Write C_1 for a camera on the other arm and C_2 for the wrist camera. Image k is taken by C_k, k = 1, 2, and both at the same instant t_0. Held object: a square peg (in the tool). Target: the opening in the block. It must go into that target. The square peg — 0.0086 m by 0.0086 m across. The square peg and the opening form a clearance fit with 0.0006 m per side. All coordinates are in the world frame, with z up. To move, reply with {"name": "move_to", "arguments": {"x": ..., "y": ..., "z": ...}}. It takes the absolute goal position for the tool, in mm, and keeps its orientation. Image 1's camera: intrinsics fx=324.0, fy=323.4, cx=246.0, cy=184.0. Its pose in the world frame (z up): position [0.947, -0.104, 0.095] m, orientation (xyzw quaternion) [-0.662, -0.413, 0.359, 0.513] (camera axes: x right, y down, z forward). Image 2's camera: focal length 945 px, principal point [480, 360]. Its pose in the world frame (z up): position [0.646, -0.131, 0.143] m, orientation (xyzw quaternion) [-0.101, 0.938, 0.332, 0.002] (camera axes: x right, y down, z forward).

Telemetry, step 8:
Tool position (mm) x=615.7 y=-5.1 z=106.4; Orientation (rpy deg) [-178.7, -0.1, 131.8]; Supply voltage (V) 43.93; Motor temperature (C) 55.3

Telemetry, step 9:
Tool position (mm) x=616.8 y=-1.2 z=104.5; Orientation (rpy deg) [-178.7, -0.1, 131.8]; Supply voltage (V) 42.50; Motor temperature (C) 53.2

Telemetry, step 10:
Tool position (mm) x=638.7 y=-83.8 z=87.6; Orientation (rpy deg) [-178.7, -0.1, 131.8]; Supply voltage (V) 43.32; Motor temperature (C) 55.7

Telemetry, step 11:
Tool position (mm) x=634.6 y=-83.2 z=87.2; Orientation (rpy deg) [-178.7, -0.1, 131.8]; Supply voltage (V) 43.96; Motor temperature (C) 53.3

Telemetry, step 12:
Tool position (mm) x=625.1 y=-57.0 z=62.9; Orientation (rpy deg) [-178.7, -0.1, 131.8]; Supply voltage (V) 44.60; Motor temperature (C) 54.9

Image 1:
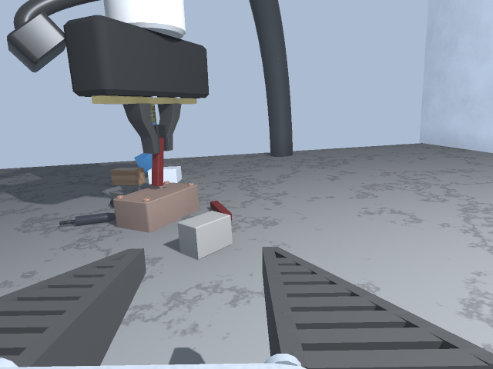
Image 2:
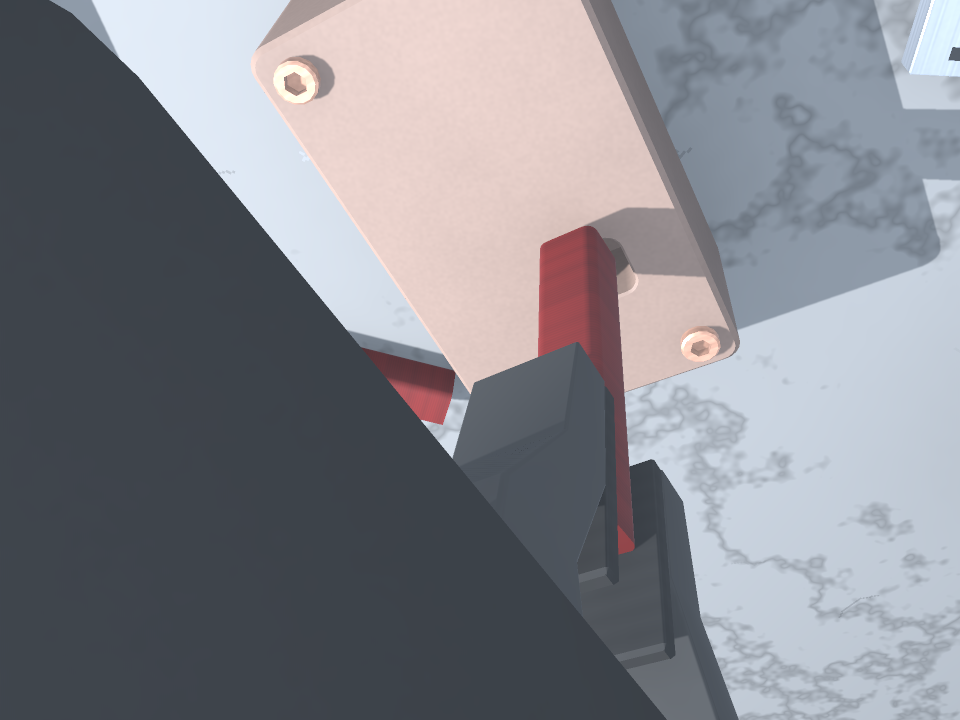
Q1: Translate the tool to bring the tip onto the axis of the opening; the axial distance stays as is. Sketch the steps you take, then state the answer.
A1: Now at x=625.1 y=-57.0 z=62.9
Move by x=-4.0 y=4.6 z=0.0
x: 625.1 - 4.0 = 621.1
y: -57.0 + 4.6 = -52.4
z: 62.9 + 0.0 = 62.9
Answer: {"name": "move_to", "arguments": {"x": 621.1, "y": -52.4, "z": 62.9}}
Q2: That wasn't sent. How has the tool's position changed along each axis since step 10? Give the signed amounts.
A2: x=-13.6 y=26.8 z=-24.7
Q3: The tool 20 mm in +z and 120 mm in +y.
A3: {"name": "move_to", "arguments": {"x": 625.1, "y": 63.0, "z": 82.9}}
